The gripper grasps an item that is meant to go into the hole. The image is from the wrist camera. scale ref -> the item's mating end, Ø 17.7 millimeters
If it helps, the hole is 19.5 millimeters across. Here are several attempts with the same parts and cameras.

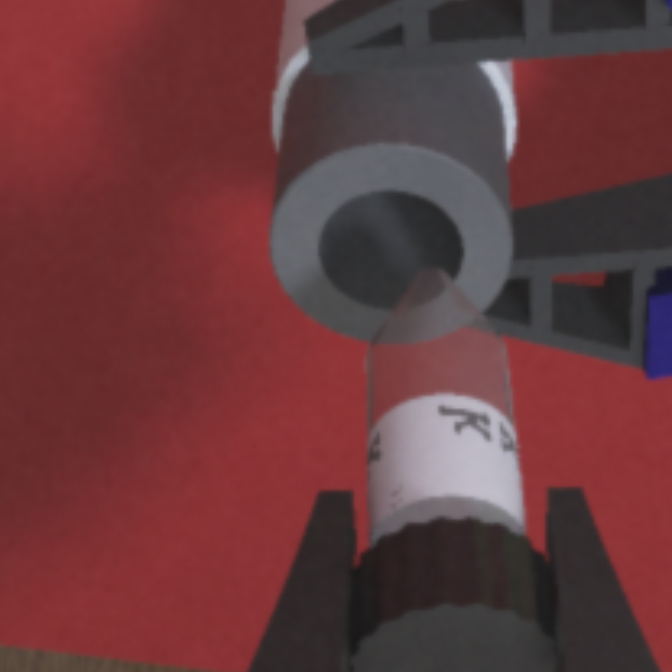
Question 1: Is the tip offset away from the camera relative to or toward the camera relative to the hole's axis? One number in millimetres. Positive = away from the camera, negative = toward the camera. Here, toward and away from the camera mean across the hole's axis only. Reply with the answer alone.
-0.6
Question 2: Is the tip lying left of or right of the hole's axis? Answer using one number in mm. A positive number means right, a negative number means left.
+5.4

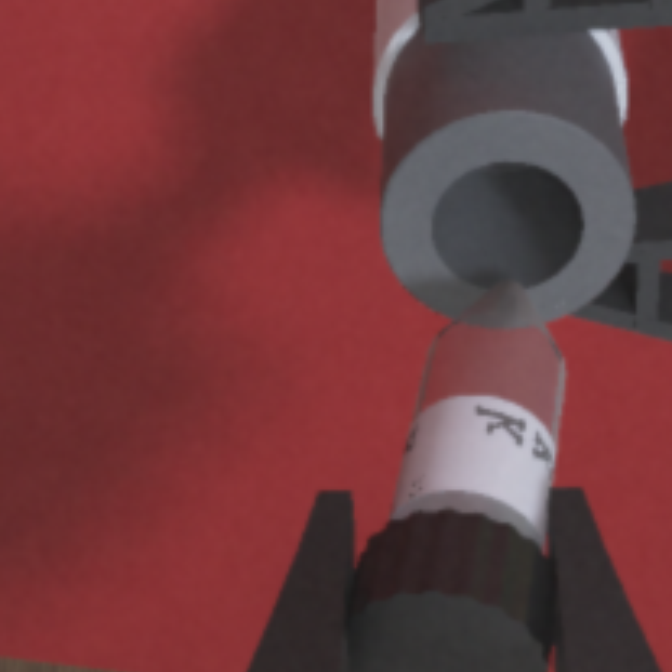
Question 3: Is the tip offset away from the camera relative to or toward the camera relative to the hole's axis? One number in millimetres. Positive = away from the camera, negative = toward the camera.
+9.8

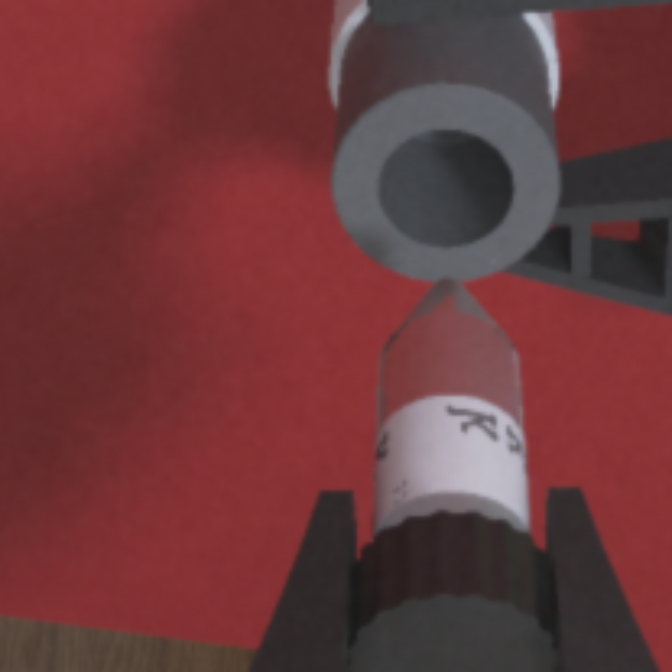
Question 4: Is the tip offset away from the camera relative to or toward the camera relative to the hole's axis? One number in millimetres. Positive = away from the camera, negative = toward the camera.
0.0
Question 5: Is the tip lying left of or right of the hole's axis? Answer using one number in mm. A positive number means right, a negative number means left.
0.0

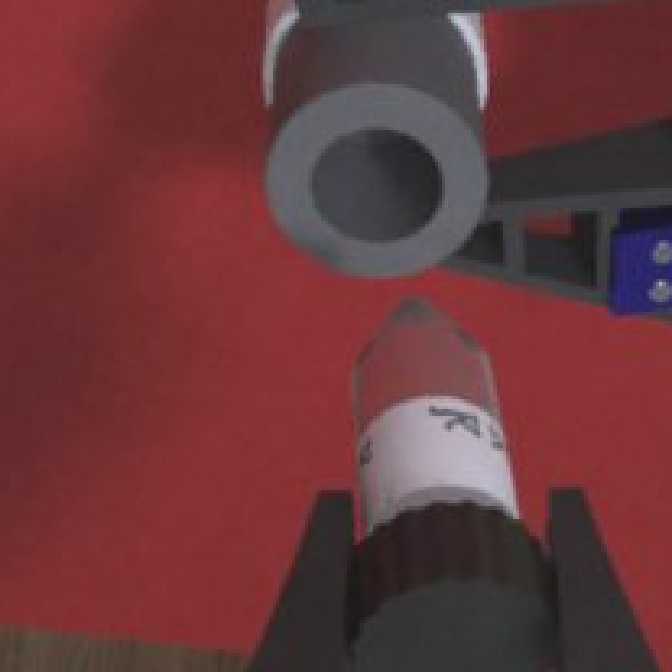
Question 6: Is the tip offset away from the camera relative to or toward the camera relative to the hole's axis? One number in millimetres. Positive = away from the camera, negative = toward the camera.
-0.4
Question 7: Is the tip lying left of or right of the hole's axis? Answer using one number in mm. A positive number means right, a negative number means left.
+4.5

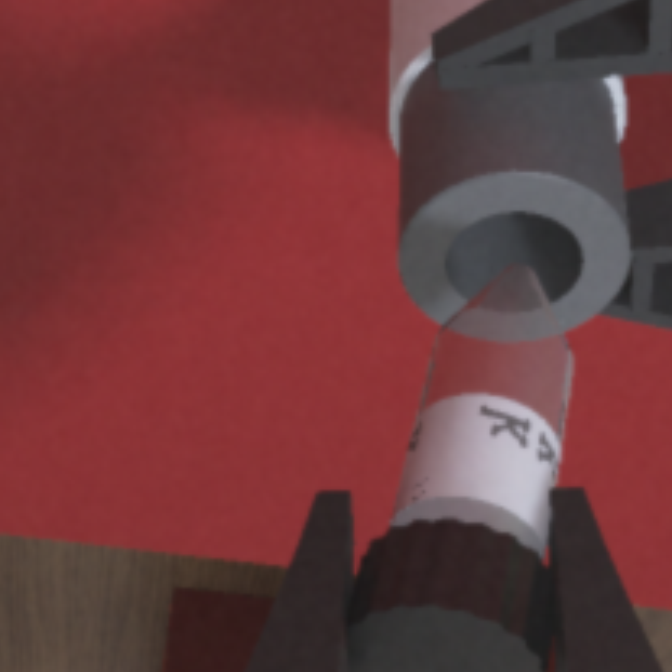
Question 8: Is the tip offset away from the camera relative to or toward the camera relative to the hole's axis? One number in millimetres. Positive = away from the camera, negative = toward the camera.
-9.4
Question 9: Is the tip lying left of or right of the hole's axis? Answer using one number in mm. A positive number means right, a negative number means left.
+0.6

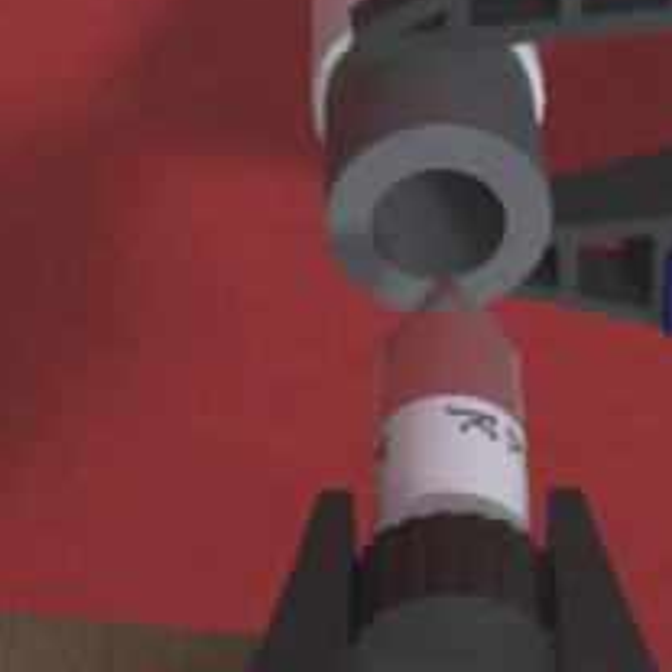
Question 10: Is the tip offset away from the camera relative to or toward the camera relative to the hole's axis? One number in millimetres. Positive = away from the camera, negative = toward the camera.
-4.7
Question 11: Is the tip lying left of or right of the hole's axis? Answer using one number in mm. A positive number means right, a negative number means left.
+0.5

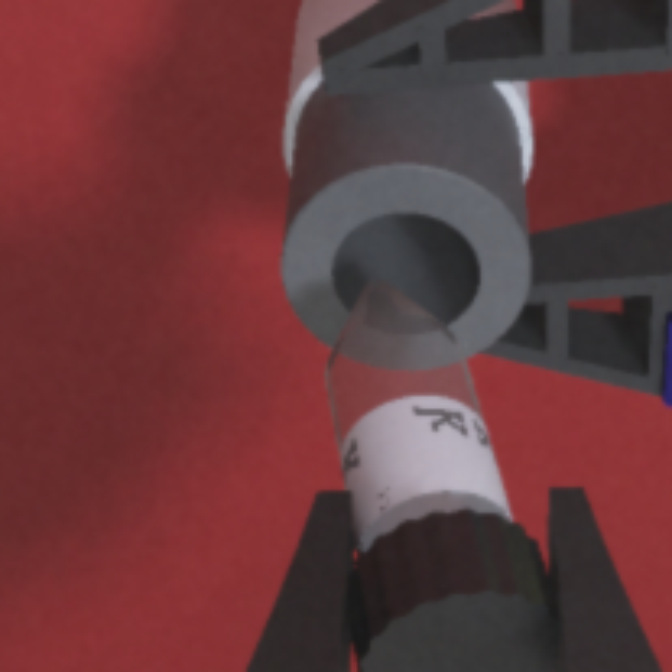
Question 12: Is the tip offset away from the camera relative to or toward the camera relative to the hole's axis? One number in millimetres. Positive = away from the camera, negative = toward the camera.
+2.6
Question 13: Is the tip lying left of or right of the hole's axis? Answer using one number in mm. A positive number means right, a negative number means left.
-3.7

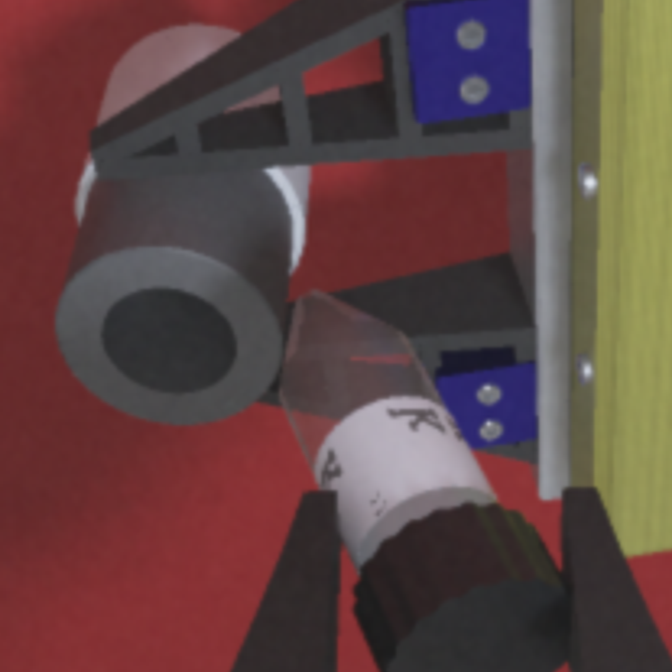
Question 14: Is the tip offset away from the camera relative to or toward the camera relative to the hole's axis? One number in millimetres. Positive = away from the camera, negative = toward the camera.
-21.8
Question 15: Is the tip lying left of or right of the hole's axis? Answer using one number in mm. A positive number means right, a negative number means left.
+18.4
